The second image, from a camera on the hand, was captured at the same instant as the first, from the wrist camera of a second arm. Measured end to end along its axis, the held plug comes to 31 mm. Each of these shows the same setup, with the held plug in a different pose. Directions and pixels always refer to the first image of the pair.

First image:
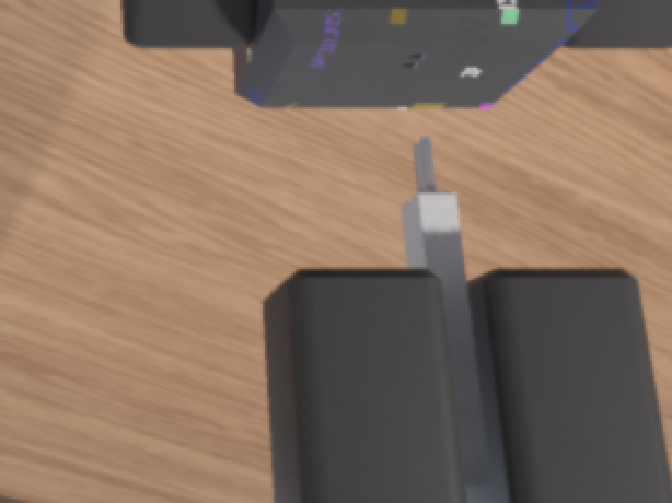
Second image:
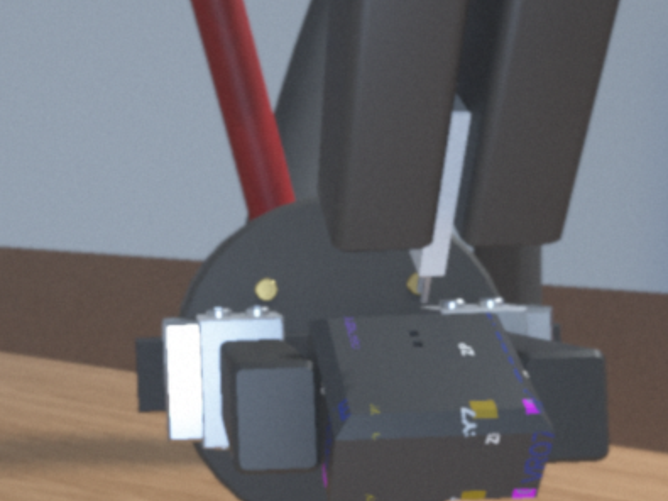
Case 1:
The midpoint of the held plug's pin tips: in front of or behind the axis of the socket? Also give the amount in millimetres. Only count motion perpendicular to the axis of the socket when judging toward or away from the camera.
0.0 mm
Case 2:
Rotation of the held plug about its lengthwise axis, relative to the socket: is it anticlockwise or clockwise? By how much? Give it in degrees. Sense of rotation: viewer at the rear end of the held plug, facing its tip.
0.0°
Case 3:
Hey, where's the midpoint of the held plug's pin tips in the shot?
(421, 140)

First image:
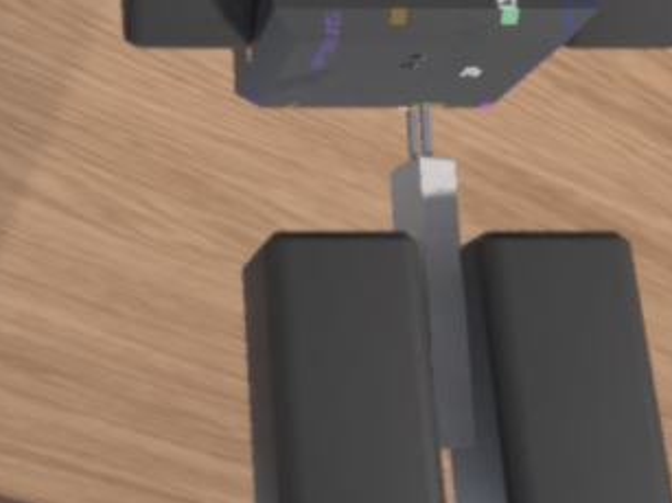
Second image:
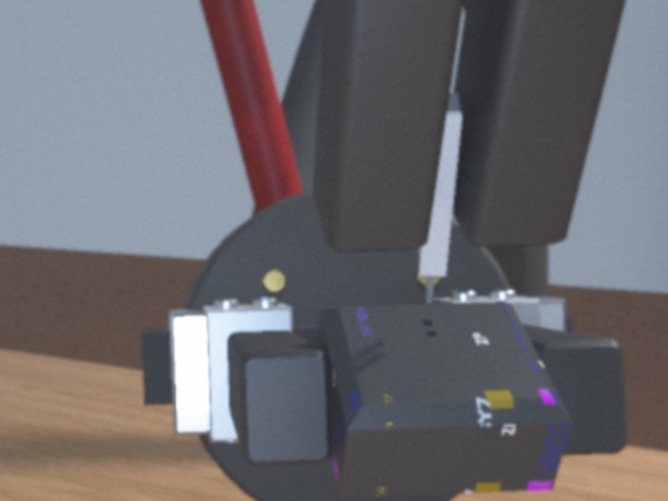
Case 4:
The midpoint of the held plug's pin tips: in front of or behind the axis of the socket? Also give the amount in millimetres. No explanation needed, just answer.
in front, 1.2 mm
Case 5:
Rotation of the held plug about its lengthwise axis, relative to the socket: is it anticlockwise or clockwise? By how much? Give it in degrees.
clockwise, 11.9°
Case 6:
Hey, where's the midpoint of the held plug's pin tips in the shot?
(417, 107)

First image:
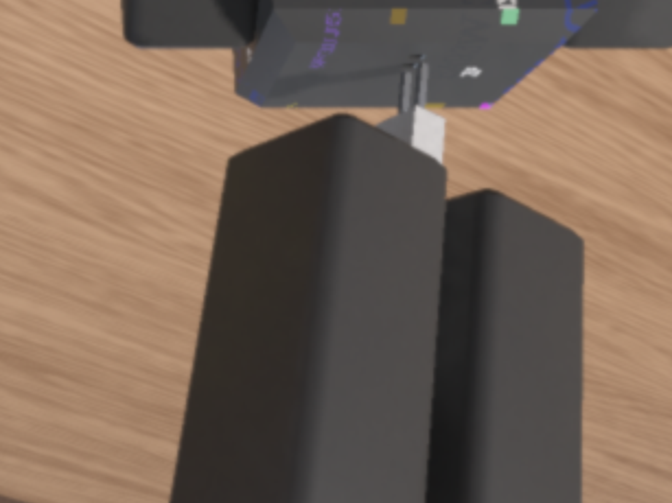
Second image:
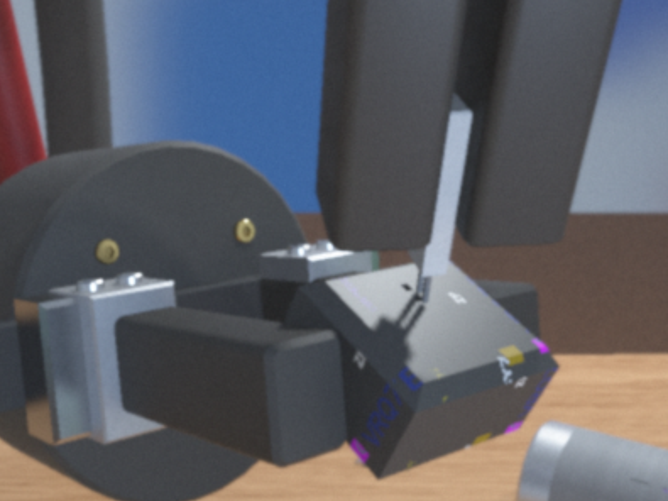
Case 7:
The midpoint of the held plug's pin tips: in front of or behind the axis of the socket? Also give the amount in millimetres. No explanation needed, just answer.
behind, 1.5 mm
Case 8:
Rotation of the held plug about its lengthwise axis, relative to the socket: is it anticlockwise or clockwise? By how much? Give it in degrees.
clockwise, 23.9°
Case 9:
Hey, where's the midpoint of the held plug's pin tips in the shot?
(414, 69)

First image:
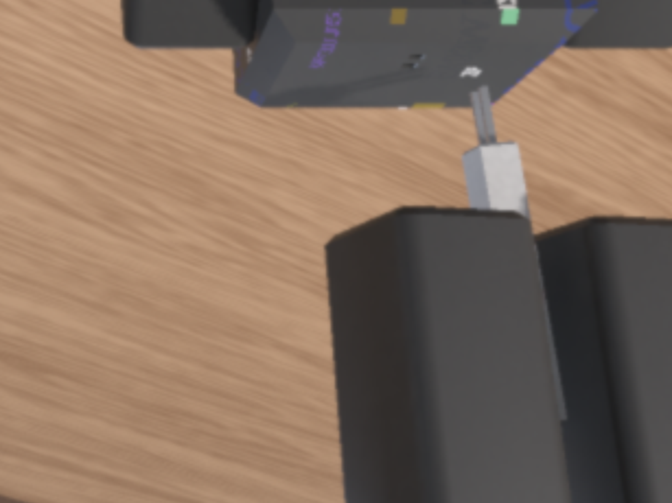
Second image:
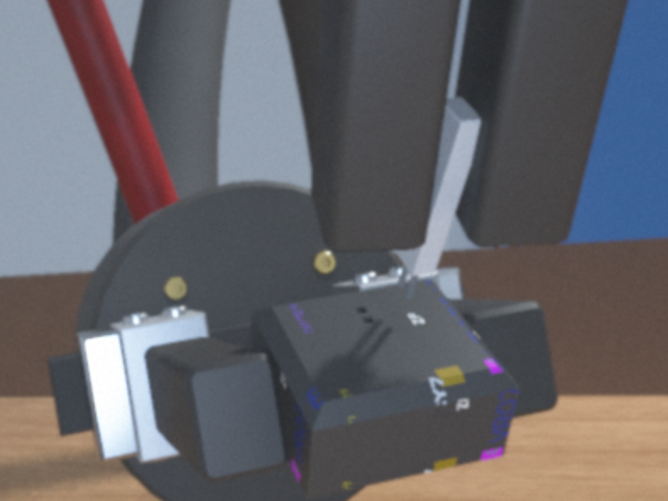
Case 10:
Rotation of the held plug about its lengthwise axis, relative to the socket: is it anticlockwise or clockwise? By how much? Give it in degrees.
anticlockwise, 2.2°
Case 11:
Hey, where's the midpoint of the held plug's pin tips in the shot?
(478, 90)

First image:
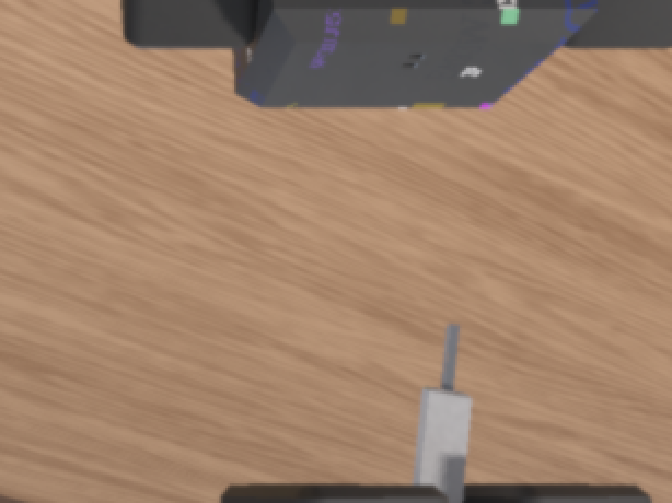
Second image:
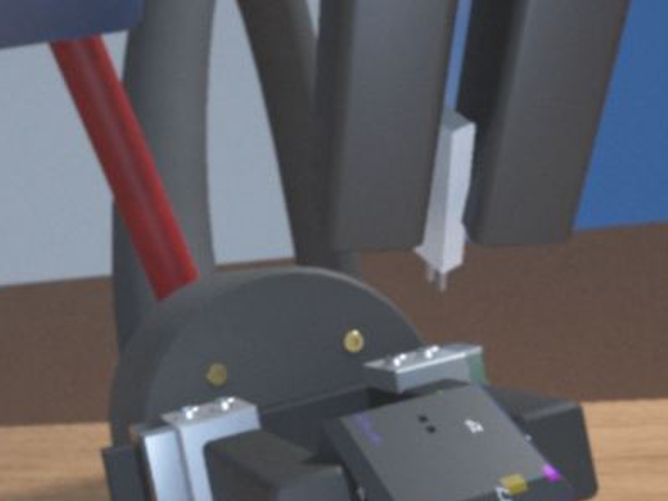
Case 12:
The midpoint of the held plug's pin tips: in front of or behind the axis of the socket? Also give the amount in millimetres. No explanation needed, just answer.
in front, 3.3 mm
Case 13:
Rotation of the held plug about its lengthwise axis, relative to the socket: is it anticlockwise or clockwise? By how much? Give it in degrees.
anticlockwise, 10.7°
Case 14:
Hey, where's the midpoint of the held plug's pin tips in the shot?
(453, 324)

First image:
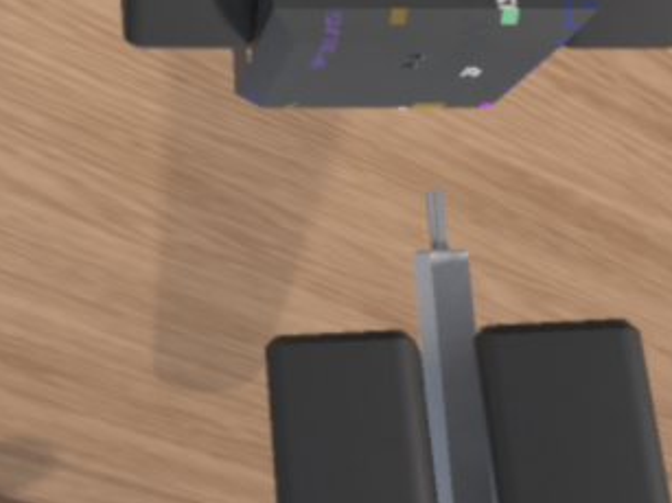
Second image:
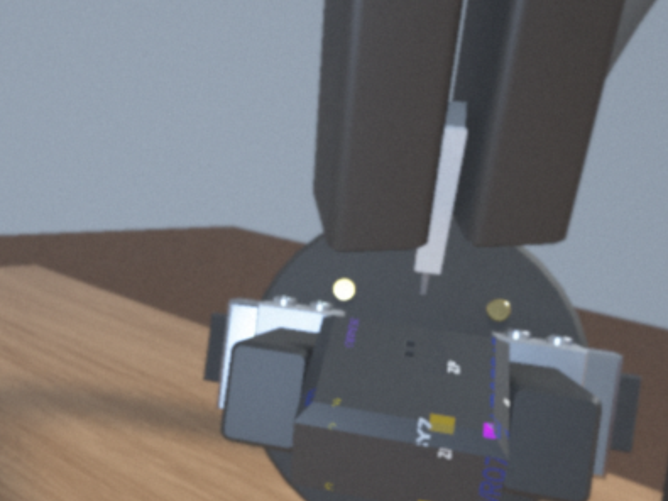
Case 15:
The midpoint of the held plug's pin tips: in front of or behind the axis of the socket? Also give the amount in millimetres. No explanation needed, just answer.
behind, 1.0 mm
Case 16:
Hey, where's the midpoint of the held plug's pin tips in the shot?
(433, 190)
